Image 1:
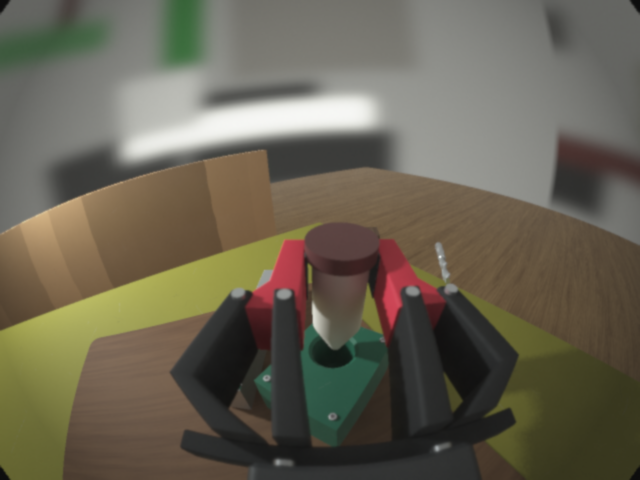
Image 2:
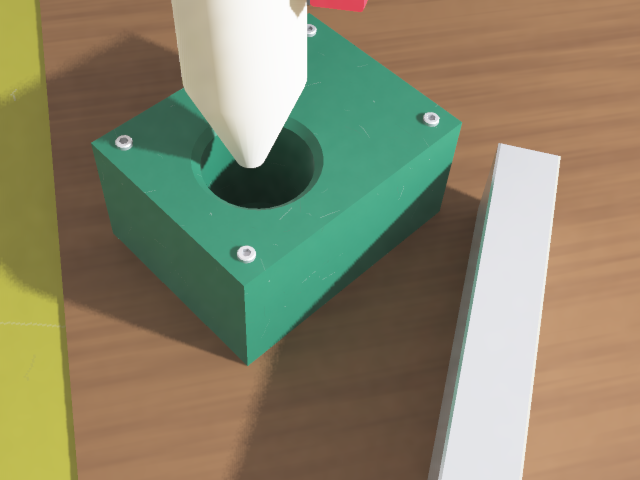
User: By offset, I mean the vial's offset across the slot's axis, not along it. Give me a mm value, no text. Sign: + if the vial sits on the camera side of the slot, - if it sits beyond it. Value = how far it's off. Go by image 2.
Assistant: 1.3
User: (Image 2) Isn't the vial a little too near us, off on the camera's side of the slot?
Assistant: Yes
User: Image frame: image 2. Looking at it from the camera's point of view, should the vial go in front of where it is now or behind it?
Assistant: behind
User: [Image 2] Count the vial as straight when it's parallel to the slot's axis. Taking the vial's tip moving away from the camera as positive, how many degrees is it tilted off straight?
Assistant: -6°
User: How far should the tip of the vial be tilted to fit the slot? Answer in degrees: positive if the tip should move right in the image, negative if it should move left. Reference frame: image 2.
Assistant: -2°
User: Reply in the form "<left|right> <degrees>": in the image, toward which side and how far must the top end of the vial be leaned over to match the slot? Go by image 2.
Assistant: right 2
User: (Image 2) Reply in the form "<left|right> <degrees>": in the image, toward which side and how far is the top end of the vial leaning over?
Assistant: left 2
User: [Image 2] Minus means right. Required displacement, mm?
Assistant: -1.6 mm
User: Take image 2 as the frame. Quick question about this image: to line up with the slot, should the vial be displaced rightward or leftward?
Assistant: It should be displaced rightward.
